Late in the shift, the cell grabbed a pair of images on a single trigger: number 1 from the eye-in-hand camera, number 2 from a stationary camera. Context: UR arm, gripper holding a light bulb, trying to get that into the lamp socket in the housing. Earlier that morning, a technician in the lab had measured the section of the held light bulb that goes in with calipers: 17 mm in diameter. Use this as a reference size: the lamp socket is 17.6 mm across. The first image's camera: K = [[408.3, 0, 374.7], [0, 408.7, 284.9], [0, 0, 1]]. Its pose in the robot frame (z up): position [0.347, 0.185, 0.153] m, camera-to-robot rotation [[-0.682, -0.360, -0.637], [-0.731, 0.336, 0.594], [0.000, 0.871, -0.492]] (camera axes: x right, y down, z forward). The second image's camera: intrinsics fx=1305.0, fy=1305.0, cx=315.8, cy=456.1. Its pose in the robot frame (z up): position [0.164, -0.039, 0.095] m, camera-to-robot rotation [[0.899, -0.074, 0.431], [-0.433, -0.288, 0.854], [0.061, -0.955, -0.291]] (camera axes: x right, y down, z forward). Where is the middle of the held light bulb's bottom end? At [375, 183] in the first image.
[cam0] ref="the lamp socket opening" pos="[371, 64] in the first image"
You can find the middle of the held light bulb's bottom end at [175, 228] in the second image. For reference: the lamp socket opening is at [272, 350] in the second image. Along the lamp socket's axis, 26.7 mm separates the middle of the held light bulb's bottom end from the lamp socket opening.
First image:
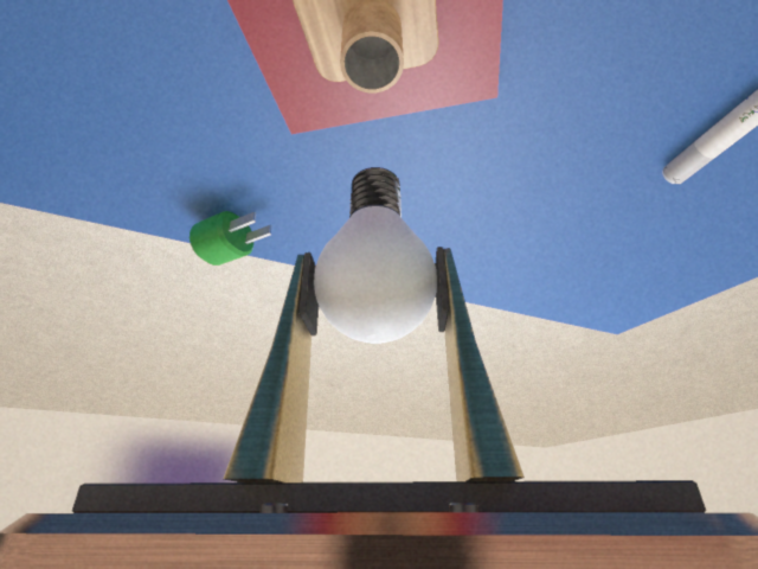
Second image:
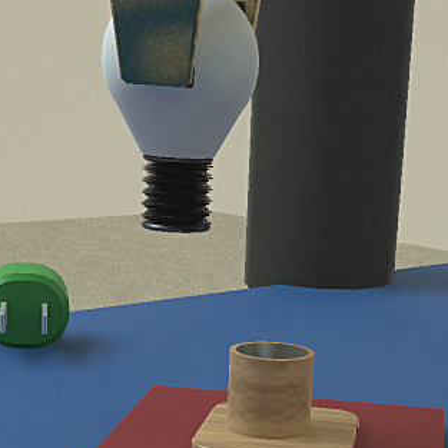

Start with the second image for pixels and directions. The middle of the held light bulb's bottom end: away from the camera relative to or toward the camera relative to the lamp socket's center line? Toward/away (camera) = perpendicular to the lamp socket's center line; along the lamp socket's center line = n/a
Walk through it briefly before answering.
The second image: leading end at [175, 228], lamp socket at [272, 350]
The first image: leading end at [375, 183], lamp socket at [371, 64]
Let g be the gap along the axis, d the offset away from the second image's camera, and s the offset to the right in the second image
s ≈ -24.0 mm
In the second image it looks 27.6 mm out along the axis: 0.98 g + 0.21 d + 0.01 s = 27.6
In the first image it looks 1.5 mm across the axis (right is positive): -0.93 d - 0.37 s = 1.5
Solving: g = 26.7 mm, d = 7.9 mm
=> away

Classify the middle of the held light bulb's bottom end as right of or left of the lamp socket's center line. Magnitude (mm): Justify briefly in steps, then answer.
Leading end at [175, 228], lamp socket at [272, 350]
Gap along the axis ≈ 26.7 mm
Pushed straight in, it lands at [172, 339]
Its miss has a component of 100.1 px left
Scale that way ≈ 4.16 px/mm
Offset = 100.1 / 4.16 = 24.1 mm
=> left, 24.1 mm
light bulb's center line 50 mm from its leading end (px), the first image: [375, 318]
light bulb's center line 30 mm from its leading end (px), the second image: [179, 97]
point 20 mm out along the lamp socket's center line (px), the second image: [276, 267]
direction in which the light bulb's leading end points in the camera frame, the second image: [-0.06, 0.95, 0.29]
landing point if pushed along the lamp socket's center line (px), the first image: [375, 130]
